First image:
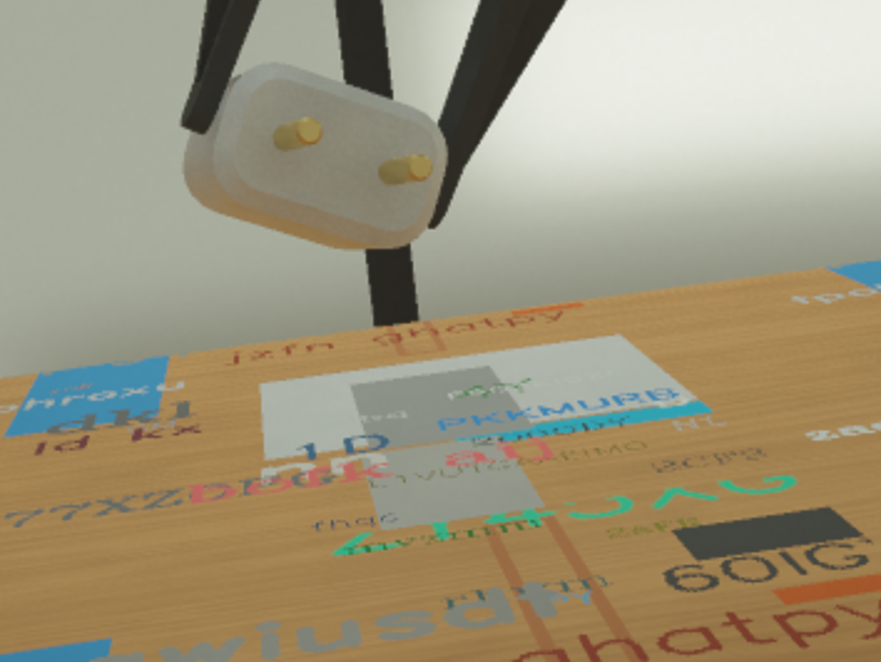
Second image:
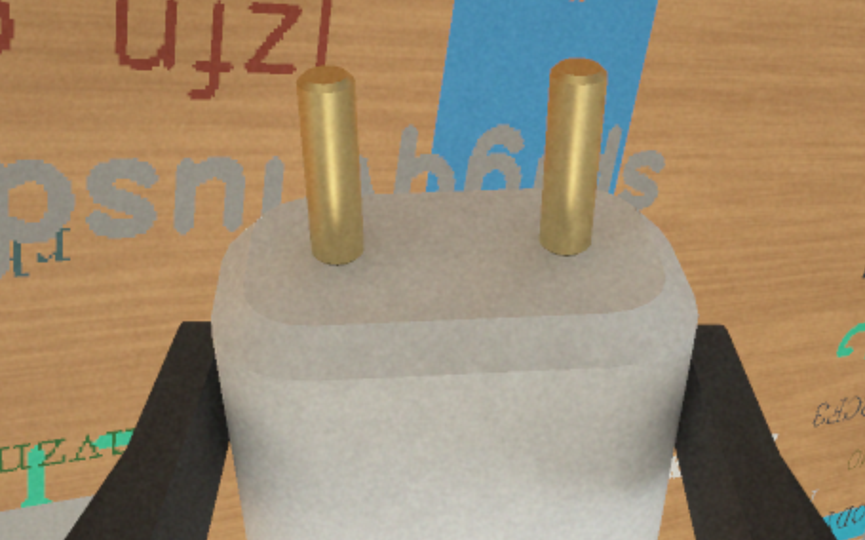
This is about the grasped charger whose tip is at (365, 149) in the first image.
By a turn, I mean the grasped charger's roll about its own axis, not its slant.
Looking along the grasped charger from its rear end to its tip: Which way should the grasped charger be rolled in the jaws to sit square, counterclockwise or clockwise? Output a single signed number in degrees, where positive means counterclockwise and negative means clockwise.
+5
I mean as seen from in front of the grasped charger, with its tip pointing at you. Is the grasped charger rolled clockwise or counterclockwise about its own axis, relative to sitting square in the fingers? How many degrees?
5° counterclockwise
